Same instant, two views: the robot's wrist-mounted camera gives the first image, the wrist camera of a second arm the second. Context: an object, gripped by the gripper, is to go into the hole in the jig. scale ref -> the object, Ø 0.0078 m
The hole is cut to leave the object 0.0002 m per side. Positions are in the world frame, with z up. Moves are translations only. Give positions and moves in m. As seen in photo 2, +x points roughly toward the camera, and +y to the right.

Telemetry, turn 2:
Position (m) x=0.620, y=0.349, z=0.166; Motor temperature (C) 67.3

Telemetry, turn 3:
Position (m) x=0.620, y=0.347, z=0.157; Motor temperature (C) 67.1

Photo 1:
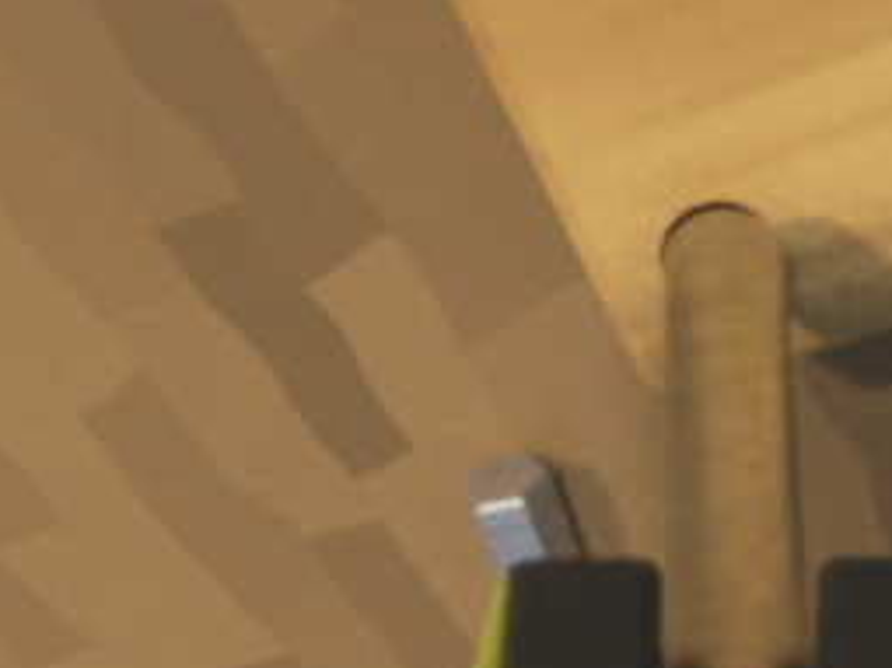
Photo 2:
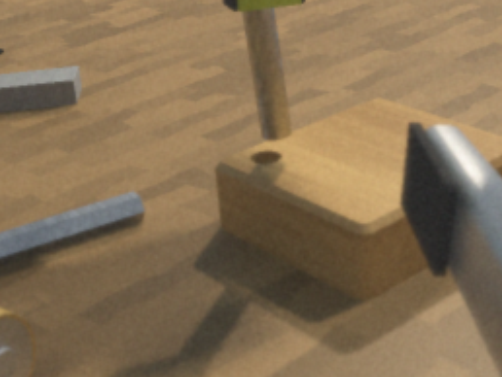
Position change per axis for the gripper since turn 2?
x=0.000, y=-0.002, z=-0.009
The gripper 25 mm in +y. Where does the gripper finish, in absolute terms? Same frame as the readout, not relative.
x=0.620, y=0.372, z=0.157
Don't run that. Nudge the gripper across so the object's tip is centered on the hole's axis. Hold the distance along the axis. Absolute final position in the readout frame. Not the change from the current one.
x=0.620, y=0.344, z=0.157
